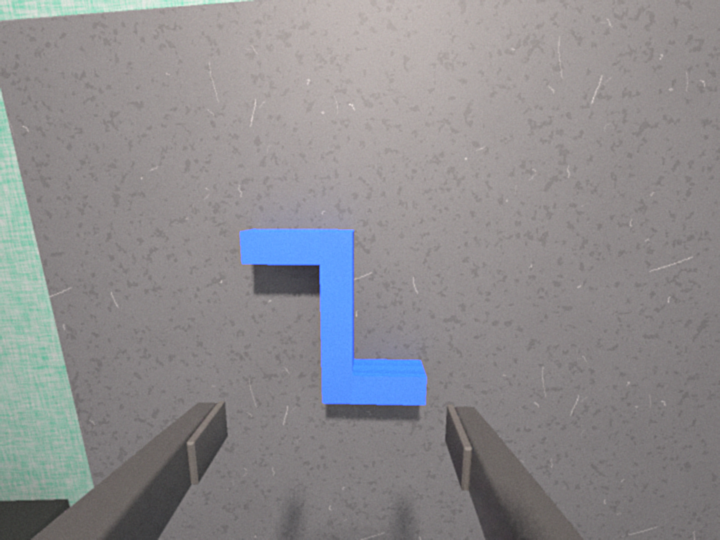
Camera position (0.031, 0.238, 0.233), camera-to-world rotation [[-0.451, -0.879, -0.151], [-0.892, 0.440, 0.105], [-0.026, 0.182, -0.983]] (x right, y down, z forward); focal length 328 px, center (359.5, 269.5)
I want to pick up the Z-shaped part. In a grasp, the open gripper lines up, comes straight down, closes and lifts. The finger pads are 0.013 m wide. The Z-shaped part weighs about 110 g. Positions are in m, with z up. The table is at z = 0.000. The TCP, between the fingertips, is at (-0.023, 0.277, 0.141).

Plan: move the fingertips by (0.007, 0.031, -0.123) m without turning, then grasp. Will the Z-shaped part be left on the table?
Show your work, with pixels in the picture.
Open fingertips: (259, 316) and (359, 317)
Their height above the table: 0.018 m
Way in: clear.
The fingers overlap it by 0.008 m from their tips.
Width at the pads: 0.020 m
Once gripped, the pads press on it head-on.
Weight: about 110 g
Center of mass: (338, 315), 0.001 m horizontally from the middle of where it's gripped
The pads can hold that.
Answer: No.
